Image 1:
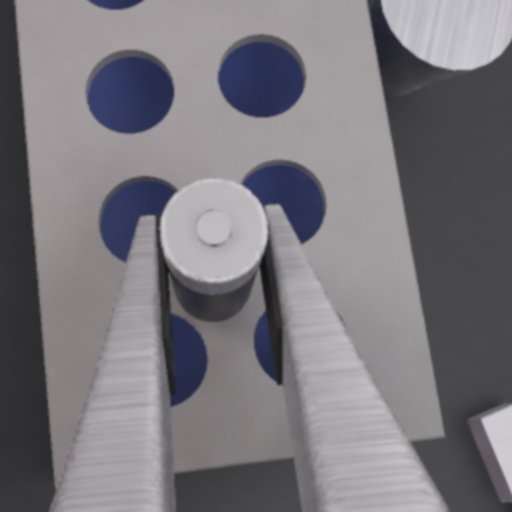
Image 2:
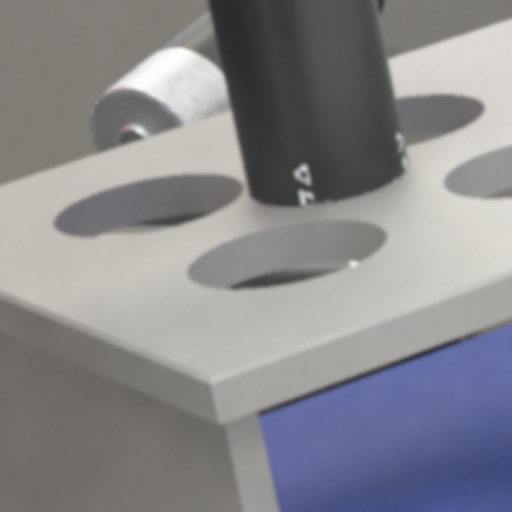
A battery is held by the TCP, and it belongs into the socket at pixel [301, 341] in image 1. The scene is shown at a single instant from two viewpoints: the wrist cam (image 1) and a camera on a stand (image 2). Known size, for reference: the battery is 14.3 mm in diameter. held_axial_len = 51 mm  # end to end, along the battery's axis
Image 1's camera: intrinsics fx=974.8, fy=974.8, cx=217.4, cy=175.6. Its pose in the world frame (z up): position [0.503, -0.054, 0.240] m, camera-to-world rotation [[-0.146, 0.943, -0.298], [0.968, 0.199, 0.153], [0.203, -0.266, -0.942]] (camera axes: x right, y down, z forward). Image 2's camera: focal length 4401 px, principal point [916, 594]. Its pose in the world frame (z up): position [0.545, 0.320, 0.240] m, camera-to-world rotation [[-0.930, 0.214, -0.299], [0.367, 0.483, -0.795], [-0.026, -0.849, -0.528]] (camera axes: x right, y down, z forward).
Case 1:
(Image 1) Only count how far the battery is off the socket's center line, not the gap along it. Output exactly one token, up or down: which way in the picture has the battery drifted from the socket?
up
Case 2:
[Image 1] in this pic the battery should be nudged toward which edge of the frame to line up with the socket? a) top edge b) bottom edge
b
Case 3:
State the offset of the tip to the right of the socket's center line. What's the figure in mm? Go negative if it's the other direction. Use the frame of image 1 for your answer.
-15.8
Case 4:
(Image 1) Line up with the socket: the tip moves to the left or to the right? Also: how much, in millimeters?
Right, 15.8 mm
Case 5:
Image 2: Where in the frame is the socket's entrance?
[287, 254]
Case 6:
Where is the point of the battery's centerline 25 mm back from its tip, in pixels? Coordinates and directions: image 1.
[213, 260]
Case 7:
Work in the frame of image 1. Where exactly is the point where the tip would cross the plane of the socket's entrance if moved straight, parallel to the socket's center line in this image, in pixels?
[212, 282]
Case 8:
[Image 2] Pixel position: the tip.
[329, 182]
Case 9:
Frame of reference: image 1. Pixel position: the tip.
[212, 282]
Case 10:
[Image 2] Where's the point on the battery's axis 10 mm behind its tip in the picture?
[307, 73]
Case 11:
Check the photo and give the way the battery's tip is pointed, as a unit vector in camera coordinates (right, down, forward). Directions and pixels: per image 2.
[0.15, 0.91, 0.38]
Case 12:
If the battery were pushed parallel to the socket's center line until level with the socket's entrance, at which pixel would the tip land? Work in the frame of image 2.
[330, 184]
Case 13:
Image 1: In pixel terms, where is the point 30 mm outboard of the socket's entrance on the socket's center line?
[319, 324]
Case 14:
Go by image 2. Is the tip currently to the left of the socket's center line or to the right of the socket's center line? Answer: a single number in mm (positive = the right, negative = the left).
+4.8
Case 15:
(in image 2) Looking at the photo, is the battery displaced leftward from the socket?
No
